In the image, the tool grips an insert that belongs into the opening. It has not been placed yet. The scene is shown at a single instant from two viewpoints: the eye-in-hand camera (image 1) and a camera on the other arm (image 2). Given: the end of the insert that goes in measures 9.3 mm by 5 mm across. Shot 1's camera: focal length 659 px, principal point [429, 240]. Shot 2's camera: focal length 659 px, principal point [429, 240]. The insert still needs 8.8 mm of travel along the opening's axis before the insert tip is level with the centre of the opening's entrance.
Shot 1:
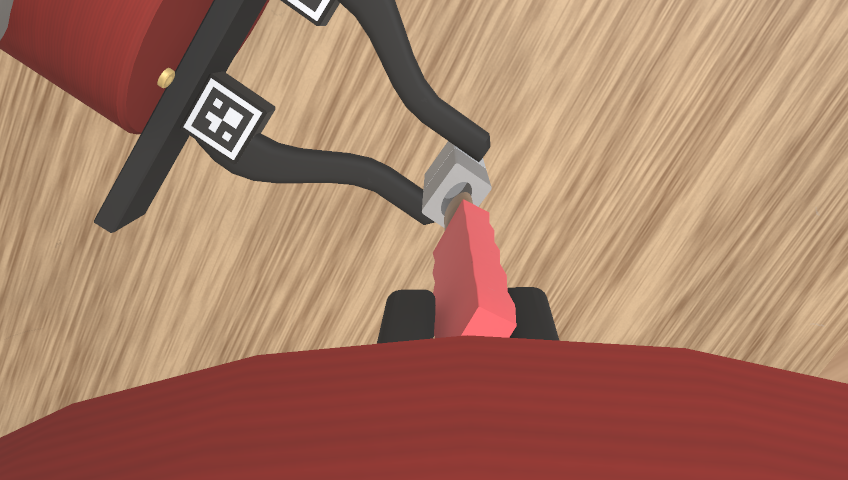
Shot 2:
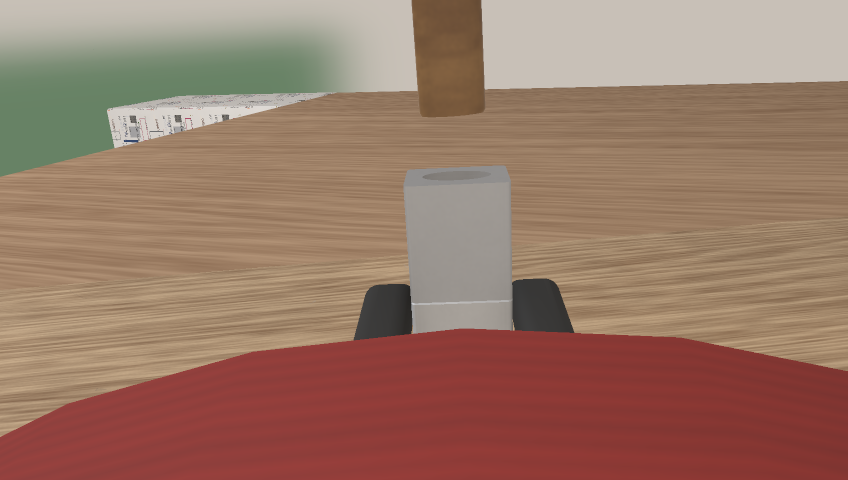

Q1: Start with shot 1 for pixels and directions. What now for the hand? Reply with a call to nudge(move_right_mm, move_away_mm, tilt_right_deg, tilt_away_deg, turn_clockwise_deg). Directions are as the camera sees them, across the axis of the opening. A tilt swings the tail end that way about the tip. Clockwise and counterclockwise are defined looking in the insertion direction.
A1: nudge(-0.1, 0.2, 0, 1, 7)
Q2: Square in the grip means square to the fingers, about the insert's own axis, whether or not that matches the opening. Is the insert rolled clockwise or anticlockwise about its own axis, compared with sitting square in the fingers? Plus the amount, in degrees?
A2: 30° clockwise
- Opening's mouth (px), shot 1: [456, 199]
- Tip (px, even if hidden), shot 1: [457, 210]
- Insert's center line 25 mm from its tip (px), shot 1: [462, 247]
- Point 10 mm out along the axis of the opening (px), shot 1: [457, 212]
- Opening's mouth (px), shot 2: [456, 175]
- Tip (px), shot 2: [452, 113]
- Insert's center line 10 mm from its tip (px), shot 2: [448, 39]
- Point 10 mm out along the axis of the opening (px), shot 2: [453, 105]
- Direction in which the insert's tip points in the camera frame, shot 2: [0.07, 0.94, 0.33]
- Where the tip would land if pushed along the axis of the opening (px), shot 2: [455, 175]
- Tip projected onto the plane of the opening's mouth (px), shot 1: [456, 199]
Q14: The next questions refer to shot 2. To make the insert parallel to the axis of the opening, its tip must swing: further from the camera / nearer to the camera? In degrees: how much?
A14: 0°
